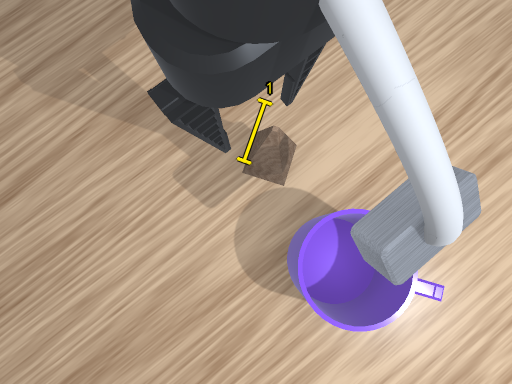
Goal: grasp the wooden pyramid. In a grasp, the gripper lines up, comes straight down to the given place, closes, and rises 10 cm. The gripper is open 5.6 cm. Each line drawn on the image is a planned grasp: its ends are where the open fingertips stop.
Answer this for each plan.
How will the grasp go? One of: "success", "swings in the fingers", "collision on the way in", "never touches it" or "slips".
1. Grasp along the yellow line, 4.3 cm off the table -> never touches it
